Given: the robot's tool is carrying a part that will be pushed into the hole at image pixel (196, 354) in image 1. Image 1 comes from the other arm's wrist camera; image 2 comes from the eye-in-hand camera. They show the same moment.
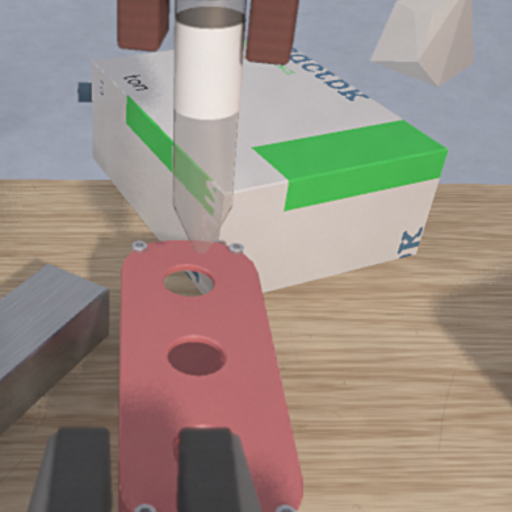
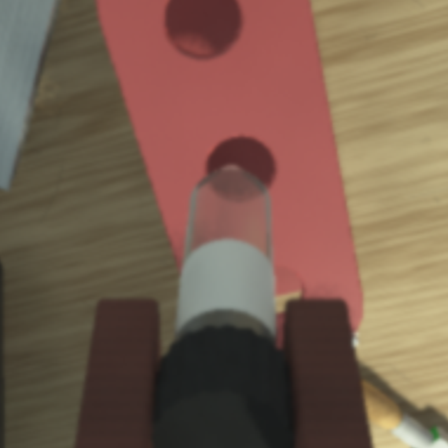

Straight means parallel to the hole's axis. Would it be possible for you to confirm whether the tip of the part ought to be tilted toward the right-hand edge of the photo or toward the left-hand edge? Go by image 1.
It ought to be tilted toward the left-hand edge.
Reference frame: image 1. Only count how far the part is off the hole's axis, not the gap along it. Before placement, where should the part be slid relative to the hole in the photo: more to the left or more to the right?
It should be slid more to the right.
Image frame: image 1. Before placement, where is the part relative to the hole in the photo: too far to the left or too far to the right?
It's too far to the left.
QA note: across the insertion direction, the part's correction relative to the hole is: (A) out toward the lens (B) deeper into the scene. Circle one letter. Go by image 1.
A
